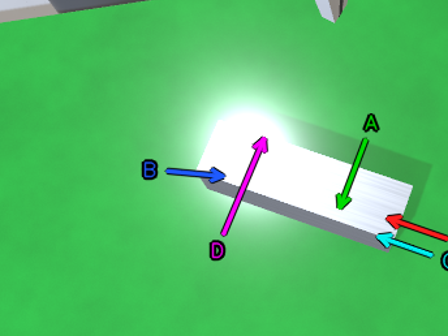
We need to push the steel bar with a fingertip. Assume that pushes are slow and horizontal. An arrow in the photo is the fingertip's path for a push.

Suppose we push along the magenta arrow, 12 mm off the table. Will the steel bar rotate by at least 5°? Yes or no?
Yes

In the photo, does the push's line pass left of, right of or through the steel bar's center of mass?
Left of it

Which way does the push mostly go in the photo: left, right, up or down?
up

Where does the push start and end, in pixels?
From [223, 233] to [263, 139]
